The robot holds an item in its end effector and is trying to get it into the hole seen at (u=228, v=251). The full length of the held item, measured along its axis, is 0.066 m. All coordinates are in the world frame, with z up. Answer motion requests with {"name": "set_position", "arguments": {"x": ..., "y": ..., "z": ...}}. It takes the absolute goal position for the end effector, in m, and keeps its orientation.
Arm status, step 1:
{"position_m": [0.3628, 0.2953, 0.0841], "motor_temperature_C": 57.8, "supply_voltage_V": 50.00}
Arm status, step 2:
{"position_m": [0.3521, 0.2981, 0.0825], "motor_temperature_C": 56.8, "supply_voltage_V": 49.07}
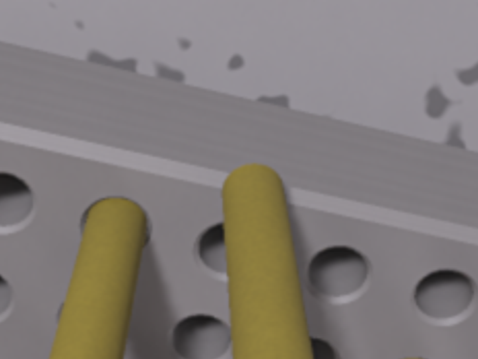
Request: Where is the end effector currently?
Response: [0.3521, 0.2981, 0.0825]
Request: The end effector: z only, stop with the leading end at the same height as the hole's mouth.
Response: {"name": "set_position", "arguments": {"x": 0.3521, "y": 0.2981, "z": 0.0796}}
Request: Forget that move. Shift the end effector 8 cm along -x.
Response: {"name": "set_position", "arguments": {"x": 0.2721, "y": 0.2981, "z": 0.0825}}
